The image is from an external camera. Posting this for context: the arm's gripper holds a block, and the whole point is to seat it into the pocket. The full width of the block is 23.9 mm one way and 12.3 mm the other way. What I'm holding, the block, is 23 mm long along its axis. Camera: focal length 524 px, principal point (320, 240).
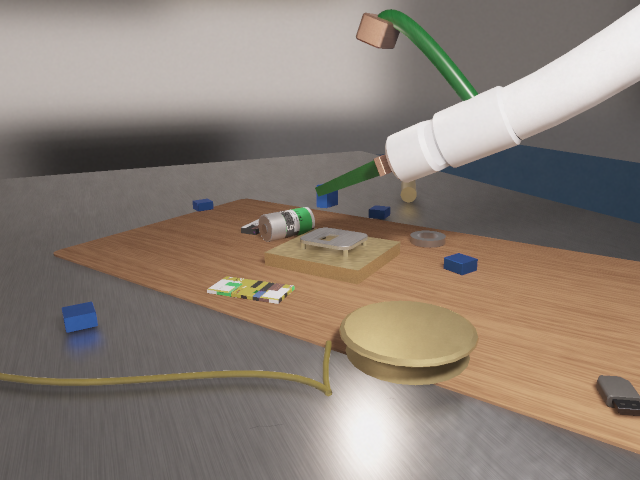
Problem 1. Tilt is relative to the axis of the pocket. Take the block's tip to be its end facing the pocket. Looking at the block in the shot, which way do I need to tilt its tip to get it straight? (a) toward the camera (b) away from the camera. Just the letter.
b
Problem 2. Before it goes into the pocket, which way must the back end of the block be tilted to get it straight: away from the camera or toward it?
The back end must be tilted 5° toward the camera.
